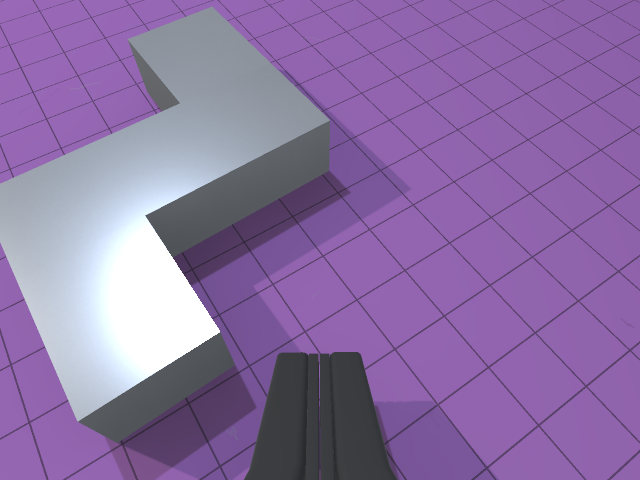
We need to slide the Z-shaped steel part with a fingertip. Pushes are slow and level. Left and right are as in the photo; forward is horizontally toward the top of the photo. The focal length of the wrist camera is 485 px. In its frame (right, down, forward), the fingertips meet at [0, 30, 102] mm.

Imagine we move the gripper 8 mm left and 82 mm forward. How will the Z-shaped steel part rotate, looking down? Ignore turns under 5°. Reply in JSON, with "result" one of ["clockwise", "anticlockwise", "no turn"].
{"result": "anticlockwise"}

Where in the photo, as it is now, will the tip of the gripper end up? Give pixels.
[294, 111]

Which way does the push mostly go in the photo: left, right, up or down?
up

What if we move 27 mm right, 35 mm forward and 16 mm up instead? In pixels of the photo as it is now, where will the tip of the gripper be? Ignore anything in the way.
[439, 205]

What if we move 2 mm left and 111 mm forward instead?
[314, 52]

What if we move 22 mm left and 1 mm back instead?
[215, 391]

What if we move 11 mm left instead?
[266, 384]

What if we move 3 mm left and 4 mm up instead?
[305, 378]
